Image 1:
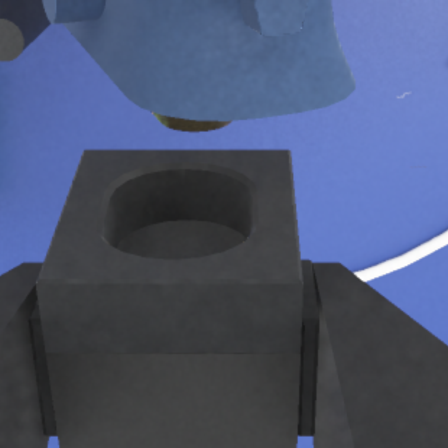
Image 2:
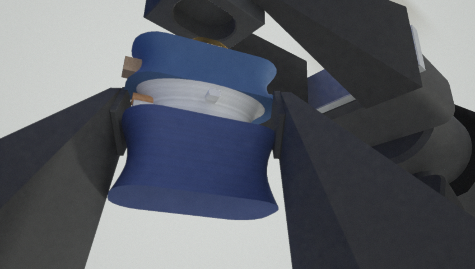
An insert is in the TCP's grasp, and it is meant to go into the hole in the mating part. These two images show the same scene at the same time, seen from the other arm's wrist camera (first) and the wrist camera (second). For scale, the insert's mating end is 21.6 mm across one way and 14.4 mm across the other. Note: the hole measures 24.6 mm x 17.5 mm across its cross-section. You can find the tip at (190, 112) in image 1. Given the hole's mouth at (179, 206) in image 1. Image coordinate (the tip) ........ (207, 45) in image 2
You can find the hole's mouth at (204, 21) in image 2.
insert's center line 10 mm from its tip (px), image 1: (187, 21)
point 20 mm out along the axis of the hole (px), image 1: (171, 37)
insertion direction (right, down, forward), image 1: [0.00, 0.83, 0.56]
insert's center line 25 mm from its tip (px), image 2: (202, 107)
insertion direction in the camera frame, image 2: [0.01, -0.91, 0.42]
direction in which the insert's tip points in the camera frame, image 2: [0.03, -0.90, 0.43]
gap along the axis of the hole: 12 mm
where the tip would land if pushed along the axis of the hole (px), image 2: (209, 19)
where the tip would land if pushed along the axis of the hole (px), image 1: (193, 208)
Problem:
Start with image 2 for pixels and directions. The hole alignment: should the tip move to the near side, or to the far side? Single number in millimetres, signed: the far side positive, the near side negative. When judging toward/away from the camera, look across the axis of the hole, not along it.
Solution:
+1
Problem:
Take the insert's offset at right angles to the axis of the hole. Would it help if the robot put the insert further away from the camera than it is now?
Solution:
Yes
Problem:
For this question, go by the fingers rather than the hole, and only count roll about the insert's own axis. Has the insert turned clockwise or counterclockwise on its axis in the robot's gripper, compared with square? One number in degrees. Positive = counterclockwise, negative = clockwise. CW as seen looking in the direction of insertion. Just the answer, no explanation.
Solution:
-18.8
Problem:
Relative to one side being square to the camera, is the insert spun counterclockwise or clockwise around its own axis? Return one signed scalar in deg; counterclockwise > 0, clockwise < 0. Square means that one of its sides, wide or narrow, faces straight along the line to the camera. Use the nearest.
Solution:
-13.9
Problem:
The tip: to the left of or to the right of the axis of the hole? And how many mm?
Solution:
right, 2 mm
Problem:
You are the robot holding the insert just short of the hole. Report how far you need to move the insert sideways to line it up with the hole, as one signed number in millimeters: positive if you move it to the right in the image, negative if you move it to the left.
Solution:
-2 mm
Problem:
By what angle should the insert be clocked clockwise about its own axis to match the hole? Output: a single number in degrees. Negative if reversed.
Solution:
+21.6
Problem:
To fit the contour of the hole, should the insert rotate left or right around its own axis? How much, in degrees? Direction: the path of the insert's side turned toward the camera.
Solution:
right, 21.6°
